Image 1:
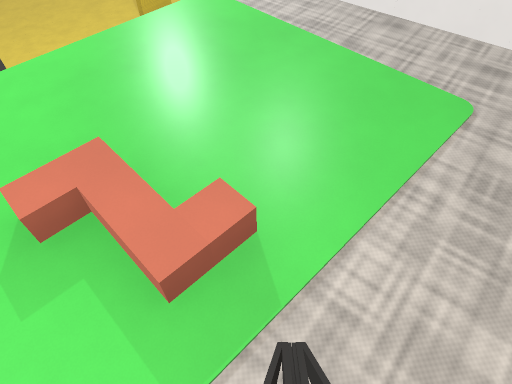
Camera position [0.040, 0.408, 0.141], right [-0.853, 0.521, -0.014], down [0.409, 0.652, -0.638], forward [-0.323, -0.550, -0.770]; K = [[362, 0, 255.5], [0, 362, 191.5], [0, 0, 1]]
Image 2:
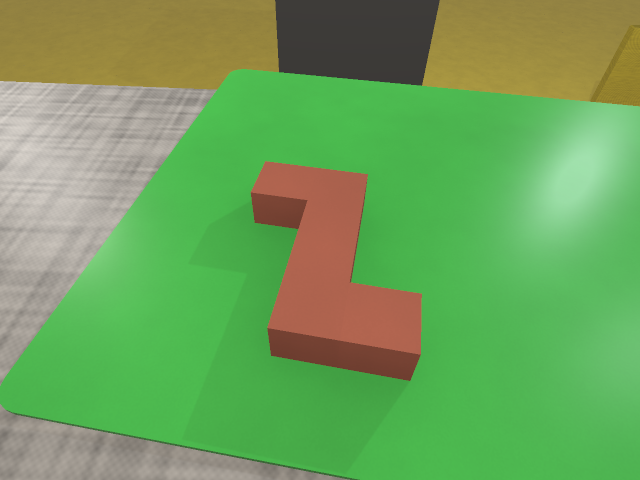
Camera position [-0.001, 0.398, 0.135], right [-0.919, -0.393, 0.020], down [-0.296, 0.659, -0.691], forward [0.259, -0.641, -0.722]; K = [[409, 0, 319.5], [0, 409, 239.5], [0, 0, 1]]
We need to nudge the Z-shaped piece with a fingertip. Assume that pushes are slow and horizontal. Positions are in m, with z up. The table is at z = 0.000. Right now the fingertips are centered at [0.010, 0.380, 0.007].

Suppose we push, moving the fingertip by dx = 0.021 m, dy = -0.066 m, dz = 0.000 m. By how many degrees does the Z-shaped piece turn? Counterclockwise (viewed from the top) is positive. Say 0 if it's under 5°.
0
